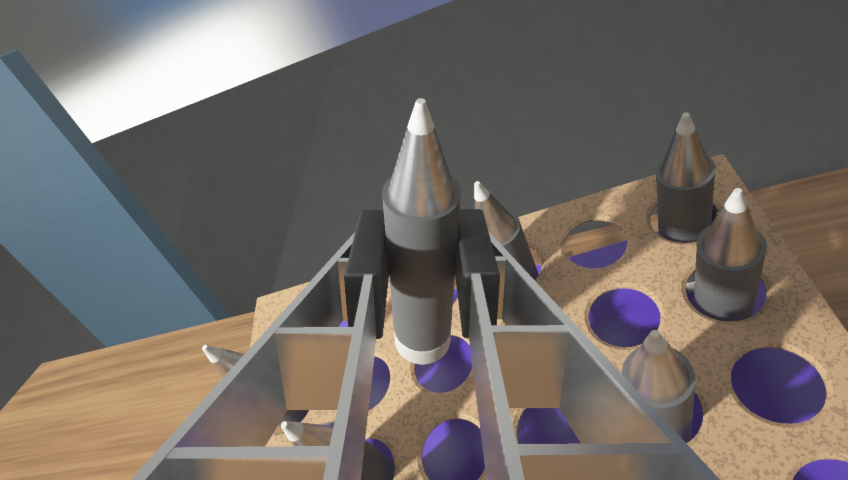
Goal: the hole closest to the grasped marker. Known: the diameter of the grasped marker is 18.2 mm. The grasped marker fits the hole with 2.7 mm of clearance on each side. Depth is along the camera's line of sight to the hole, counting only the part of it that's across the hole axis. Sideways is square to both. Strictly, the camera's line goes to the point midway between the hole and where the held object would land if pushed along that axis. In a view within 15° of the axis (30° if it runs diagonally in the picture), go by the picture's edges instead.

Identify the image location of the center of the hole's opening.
[442, 361]
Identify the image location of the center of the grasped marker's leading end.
[422, 340]
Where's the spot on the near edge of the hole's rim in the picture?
[460, 383]
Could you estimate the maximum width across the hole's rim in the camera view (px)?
63
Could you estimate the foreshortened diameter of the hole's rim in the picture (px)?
54
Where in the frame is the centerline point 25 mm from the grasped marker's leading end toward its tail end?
[422, 297]
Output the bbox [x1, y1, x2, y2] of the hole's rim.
[413, 333, 472, 391]
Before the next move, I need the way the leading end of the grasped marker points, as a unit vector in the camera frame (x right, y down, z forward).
[0.00, 0.65, 0.76]
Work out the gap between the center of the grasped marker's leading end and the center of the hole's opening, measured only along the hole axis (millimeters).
28
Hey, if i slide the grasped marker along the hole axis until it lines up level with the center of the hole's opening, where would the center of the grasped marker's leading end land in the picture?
[448, 373]
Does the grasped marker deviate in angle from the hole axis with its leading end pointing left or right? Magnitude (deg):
18.0° left
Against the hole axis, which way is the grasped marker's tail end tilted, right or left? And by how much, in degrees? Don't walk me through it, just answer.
18.0° right
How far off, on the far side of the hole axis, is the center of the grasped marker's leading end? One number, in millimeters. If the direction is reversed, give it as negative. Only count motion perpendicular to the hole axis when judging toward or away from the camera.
-6
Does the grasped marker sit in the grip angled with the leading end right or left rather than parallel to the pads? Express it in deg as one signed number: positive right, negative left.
0.0
